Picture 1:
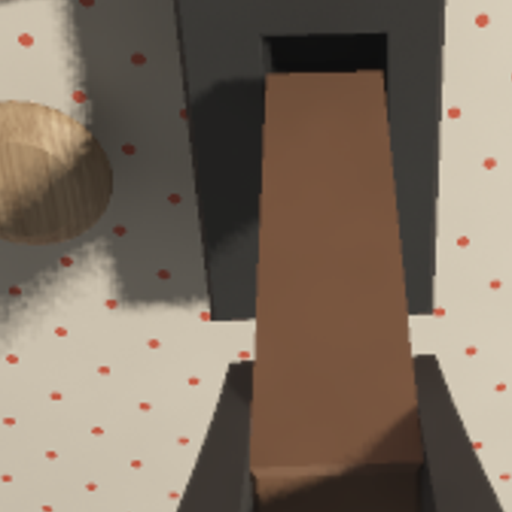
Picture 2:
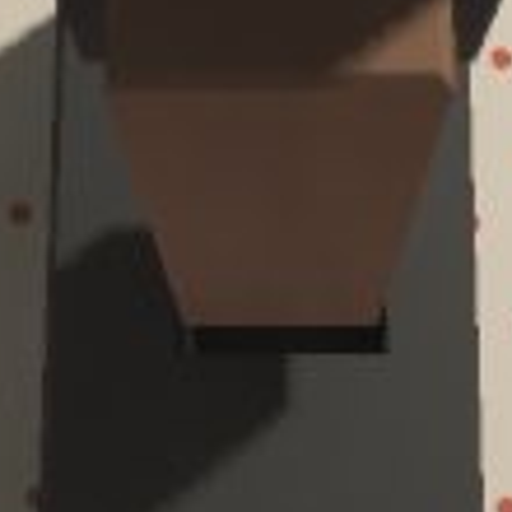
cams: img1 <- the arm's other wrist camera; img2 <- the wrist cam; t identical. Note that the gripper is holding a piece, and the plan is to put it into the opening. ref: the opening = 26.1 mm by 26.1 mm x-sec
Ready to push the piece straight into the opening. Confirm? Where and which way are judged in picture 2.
Yes. It's lined up and straight, so slide it straight in.
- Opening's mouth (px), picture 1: (325, 90)
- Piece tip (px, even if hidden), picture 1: (326, 119)
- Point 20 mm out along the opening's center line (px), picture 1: (327, 141)
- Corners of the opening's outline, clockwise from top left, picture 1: (260, 37), (386, 34), (386, 140), (268, 143)
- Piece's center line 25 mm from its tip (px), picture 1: (328, 188)
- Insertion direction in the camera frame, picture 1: [-0.06, -0.64, 0.77]
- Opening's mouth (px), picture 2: (281, 251)
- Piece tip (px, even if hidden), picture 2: (280, 233)
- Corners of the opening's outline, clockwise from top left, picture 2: (181, 152), (380, 152), (384, 352), (178, 352)
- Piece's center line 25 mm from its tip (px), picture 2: (280, 188)
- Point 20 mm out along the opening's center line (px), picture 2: (281, 219)
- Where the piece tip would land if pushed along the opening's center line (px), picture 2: (280, 251)
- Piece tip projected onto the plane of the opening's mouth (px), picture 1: (325, 90)
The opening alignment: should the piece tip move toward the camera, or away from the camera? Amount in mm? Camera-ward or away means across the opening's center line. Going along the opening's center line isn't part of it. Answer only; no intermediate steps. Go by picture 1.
0.0 mm
